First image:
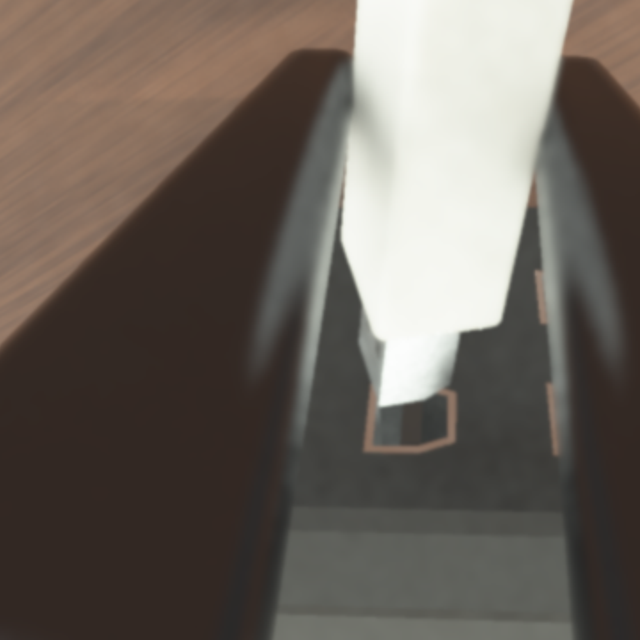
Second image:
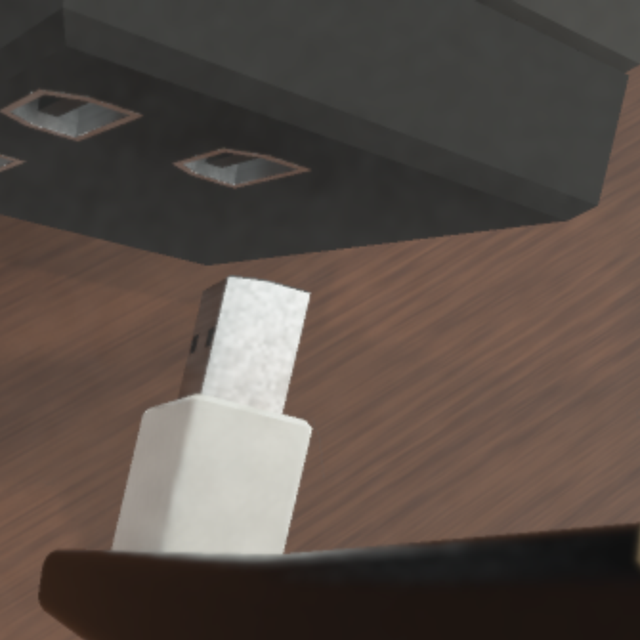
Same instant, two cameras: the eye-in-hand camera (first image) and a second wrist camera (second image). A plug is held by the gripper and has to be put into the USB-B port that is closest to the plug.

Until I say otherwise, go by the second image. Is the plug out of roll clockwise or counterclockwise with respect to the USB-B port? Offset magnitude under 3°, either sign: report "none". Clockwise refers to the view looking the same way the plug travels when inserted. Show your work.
Across its tip, its midline runs from [215, 281] to [287, 301]
Matched to the USB-B port, that would run from [223, 278] to [279, 303]
So it's rolled about 19° counterclockwise
Answer: counterclockwise

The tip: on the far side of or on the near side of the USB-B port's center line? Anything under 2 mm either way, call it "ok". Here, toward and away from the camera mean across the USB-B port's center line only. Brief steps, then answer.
The second image: tip at [252, 291], USB-B port at [234, 167]
The first image: tip at [405, 369], USB-B port at [411, 416]
Let g be the gap along the axis, d the offset away from the second image's camera, and s the offset to the right in the second image
s ≈ 3.6 mm
In the second image it looks 10.6 mm out along the axis: 0.96 g + 0.28 d - 0.01 s = 10.6
In the first image it looks -0.4 mm across the axis (right is positive): -0.6 d - 0.8 s = -0.4
Solving: g = 12.3 mm, d = -4.1 mm
Answer: near side

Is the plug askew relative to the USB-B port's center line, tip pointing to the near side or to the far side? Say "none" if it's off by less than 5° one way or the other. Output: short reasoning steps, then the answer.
If it were straight, the plug would be seen about 81° from end-on
It's seen about 72° from end-on
Its rear end leans 81 - 72 = 9° to the near side, so its tip points to the far side
Answer: far side

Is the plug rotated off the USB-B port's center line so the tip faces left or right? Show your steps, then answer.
Tip at [252, 291]
20 mm back along its center line: [203, 497]
If it were straight, that would be at [212, 499]
The difference has a component of 9.8 px left
At about 10.94 px/mm, that's 9.8 / 10.94 = 0.9 mm
Its rear end leans asin(0.9 / 20) = 3° that way, so its tip points right
Answer: right
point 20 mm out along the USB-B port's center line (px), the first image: [404, 271]
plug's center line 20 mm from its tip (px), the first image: [427, 212]
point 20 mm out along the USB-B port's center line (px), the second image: [197, 371]
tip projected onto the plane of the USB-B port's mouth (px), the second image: [277, 156]
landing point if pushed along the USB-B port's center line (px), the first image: [409, 455]
